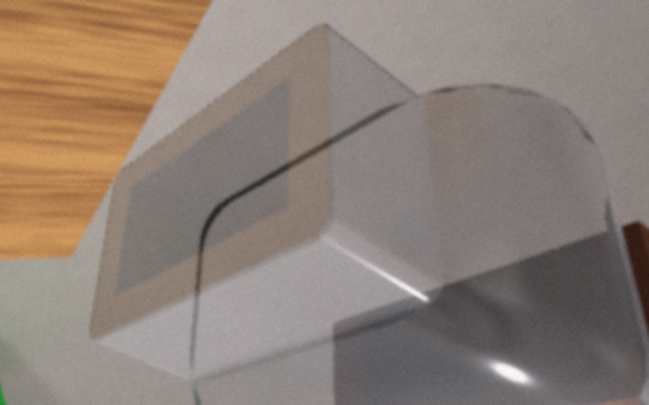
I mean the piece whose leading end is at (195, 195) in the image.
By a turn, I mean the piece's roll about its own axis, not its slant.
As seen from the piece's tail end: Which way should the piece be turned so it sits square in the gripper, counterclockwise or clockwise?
clockwise
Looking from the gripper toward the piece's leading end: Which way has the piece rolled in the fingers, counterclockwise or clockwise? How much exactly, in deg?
counterclockwise, 19°
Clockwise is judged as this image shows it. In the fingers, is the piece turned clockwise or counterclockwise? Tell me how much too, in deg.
clockwise, 19°
